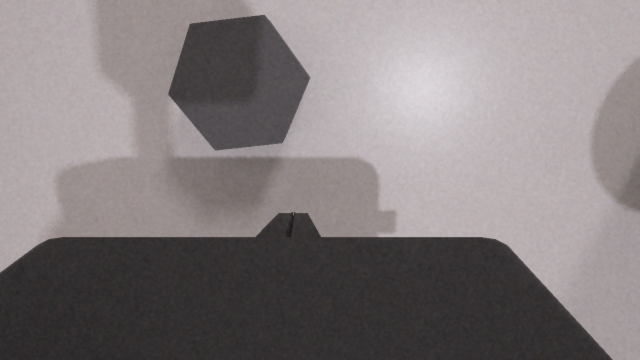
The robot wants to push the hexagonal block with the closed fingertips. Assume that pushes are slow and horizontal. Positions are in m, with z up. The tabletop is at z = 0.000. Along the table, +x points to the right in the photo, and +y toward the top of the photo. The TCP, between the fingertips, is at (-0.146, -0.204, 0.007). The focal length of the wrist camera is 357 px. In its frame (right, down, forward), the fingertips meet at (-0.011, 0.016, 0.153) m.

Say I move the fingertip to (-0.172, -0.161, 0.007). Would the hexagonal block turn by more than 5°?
Yes.

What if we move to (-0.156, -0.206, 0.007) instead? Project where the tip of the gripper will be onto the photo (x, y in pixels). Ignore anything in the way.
(270, 223)

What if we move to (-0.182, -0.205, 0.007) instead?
(209, 220)

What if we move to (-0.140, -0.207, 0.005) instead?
(308, 223)
